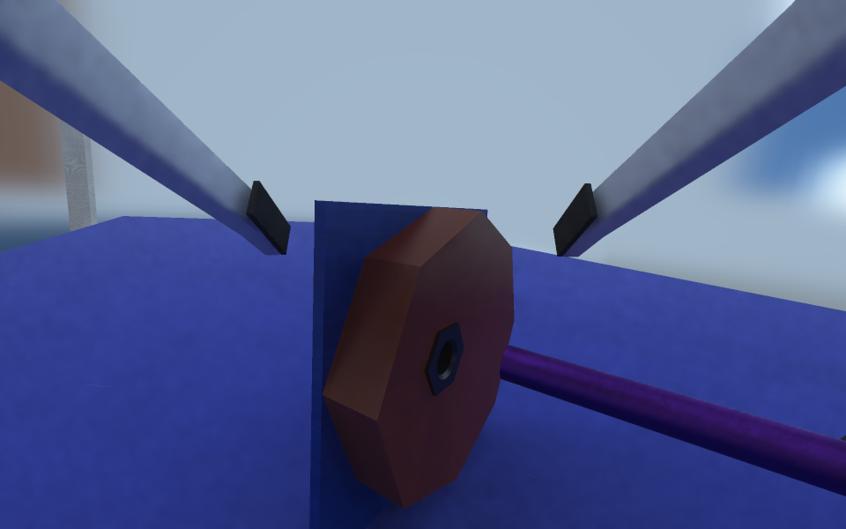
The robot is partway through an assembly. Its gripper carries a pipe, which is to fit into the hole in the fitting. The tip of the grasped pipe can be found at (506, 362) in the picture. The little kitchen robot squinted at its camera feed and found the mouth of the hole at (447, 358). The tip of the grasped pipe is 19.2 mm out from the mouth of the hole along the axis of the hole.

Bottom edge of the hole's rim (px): (442, 375)
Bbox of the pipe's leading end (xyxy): [499, 345, 512, 379]
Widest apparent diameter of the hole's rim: 35 px
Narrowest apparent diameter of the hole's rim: 14 px
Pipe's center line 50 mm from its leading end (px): (714, 427)
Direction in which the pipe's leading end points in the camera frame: [-0.84, -0.16, 0.52]
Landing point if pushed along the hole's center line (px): (450, 345)
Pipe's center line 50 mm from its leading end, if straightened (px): (715, 424)

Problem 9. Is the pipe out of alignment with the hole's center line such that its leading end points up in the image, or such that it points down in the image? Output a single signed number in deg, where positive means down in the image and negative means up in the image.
-1

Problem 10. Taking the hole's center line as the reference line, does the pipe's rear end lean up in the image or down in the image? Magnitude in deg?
Down, 1 deg

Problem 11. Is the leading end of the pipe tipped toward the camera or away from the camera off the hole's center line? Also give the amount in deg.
0 deg
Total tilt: 1 deg
